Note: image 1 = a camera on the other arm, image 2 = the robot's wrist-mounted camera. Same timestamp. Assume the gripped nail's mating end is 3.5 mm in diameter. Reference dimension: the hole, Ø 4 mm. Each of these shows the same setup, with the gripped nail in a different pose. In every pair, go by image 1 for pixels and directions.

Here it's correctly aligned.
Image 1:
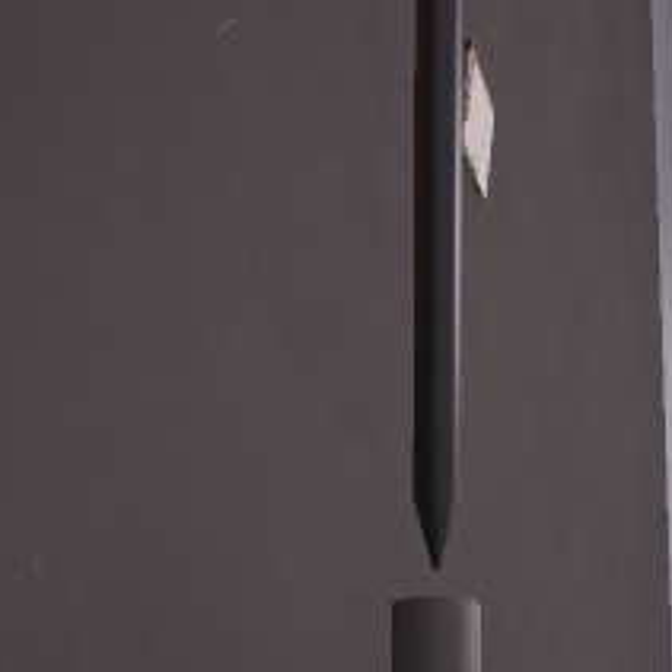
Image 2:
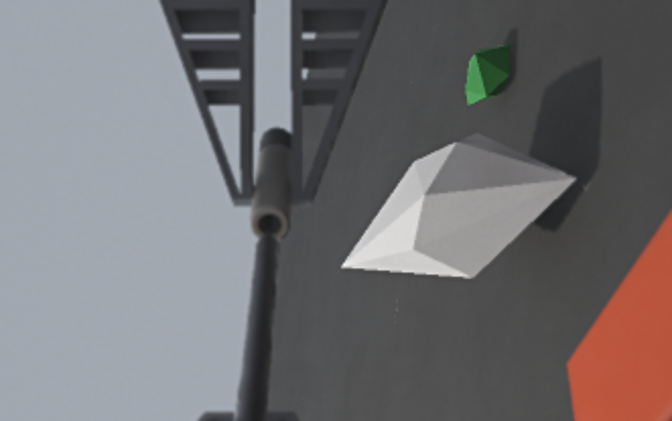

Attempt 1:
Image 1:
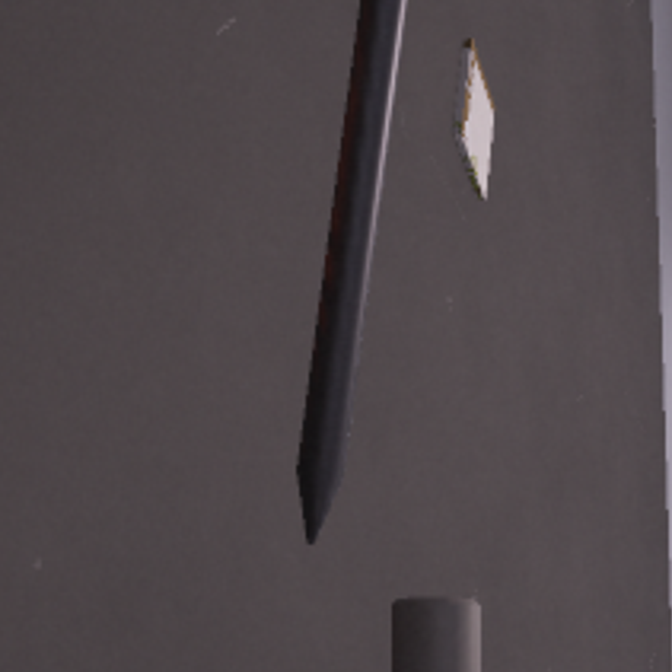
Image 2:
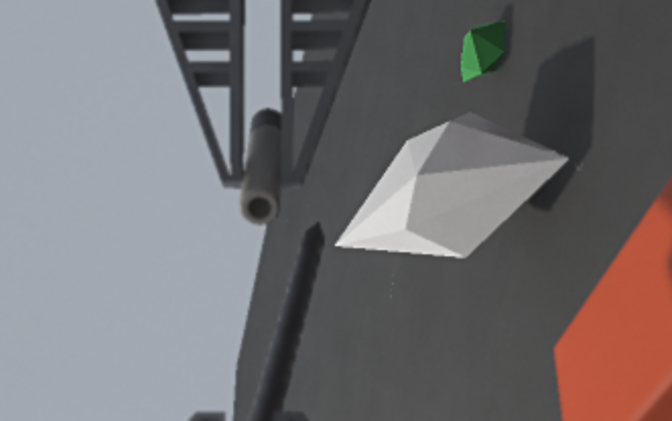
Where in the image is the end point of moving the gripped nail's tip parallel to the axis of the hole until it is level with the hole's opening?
(310, 600)
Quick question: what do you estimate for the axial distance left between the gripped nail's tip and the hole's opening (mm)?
4 mm

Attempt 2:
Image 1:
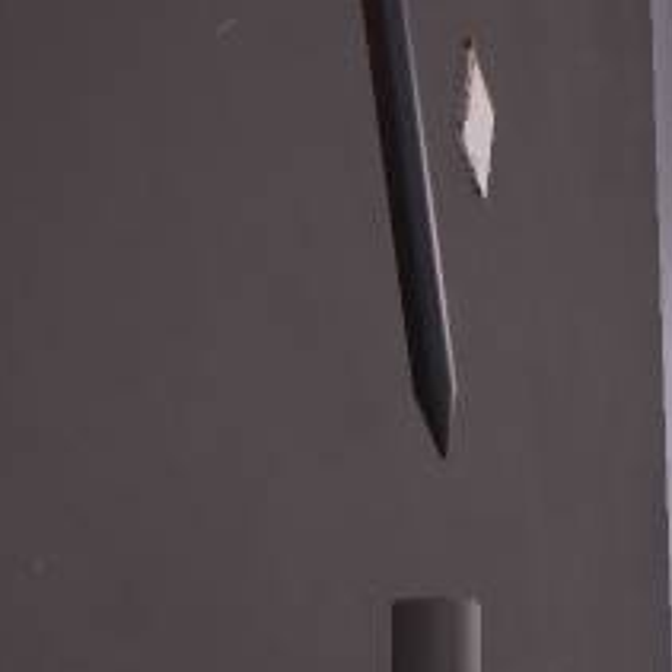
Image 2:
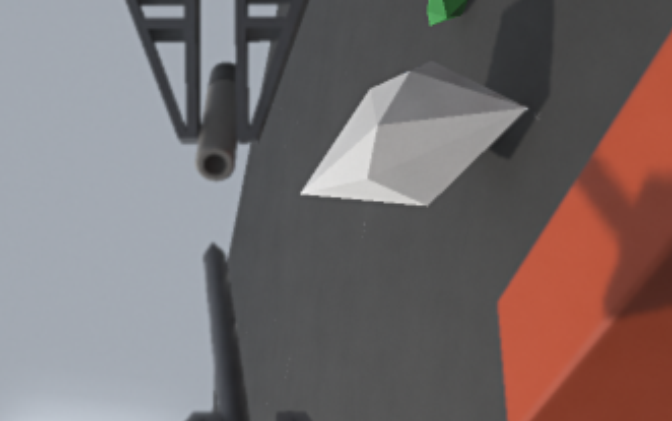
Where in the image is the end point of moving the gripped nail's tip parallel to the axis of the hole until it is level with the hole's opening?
(444, 605)
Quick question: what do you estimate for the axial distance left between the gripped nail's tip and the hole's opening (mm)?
11 mm

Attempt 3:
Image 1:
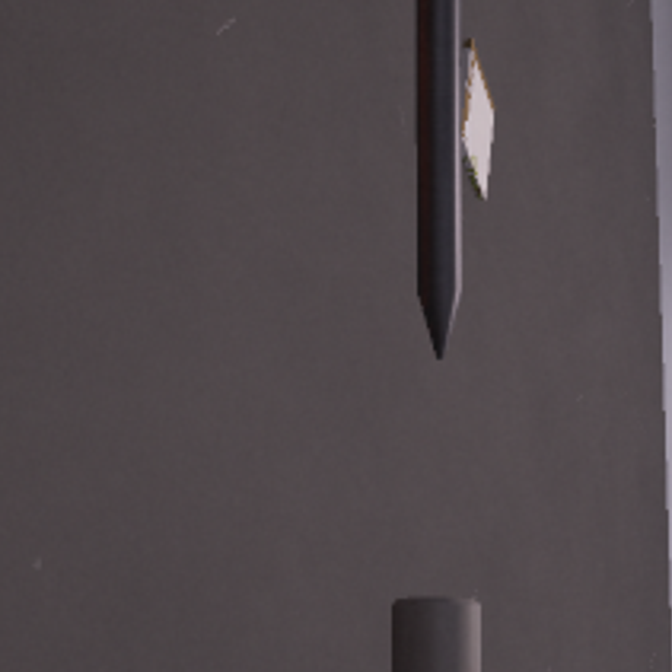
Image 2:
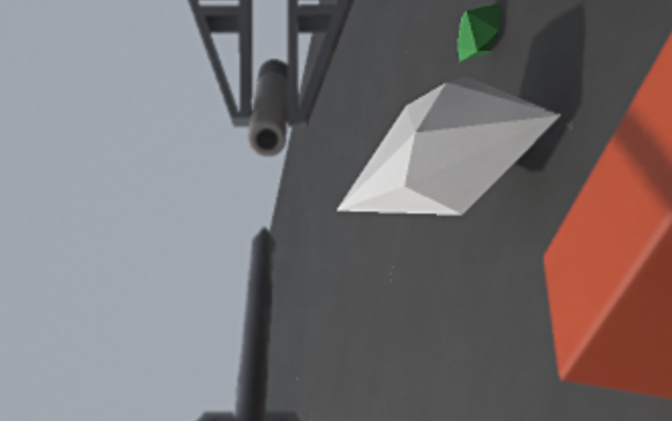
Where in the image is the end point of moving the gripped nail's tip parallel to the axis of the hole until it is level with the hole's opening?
(439, 605)
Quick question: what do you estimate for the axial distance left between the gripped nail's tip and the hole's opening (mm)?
19 mm

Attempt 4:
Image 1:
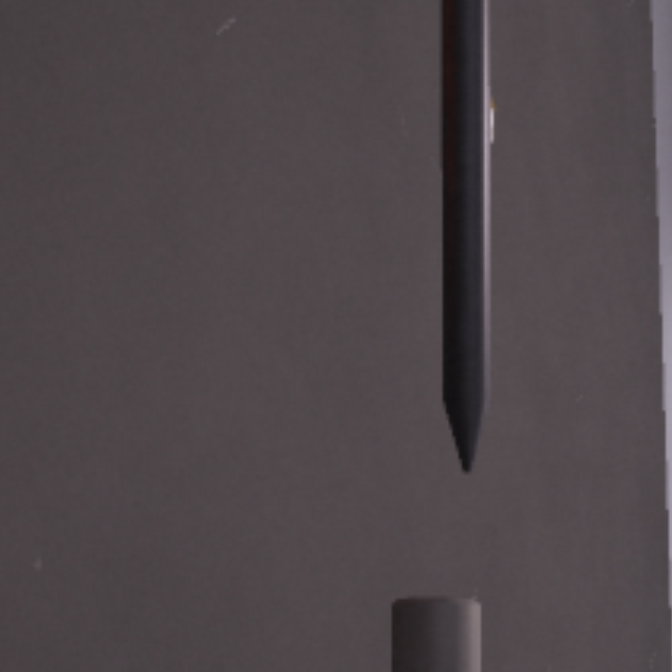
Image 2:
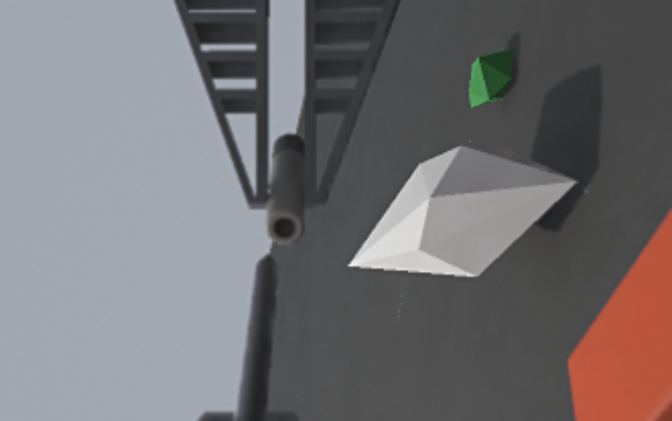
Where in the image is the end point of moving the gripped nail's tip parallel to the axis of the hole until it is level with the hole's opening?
(467, 599)
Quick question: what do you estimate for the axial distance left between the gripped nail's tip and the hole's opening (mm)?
9 mm
